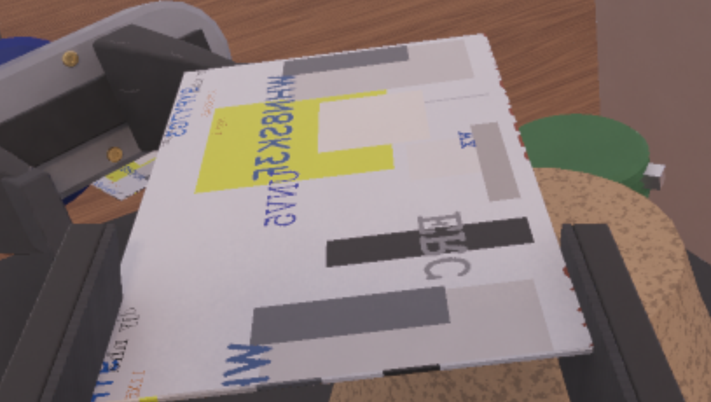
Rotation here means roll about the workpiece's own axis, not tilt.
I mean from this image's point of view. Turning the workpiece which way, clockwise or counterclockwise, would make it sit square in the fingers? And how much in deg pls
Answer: Clockwise, 8°
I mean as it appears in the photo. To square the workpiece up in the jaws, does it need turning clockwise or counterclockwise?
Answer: Clockwise
